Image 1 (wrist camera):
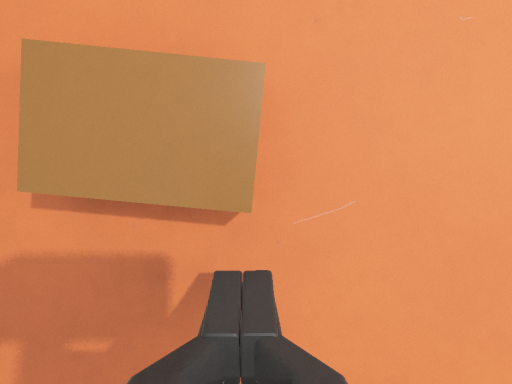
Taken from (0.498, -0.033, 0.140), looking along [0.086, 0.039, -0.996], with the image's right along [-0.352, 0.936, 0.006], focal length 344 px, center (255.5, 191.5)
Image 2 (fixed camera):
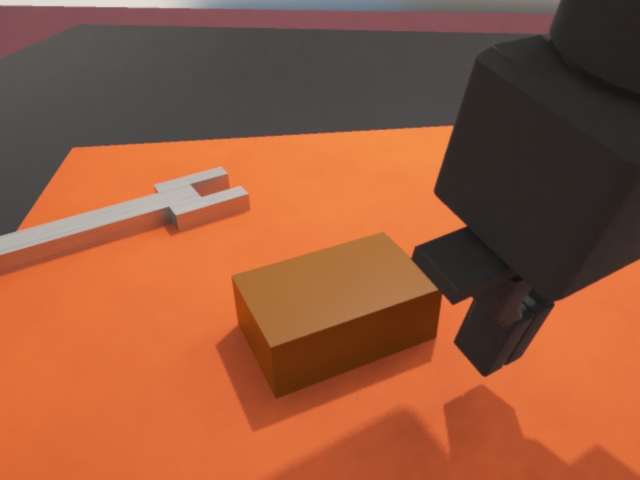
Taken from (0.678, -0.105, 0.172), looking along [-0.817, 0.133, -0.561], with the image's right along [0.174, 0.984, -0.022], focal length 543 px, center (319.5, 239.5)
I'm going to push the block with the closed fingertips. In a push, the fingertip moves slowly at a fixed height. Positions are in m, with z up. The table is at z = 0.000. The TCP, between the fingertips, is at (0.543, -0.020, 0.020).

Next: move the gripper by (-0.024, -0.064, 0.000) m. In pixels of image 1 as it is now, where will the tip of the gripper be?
(93, 164)

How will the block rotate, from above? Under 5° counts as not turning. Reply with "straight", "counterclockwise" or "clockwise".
clockwise
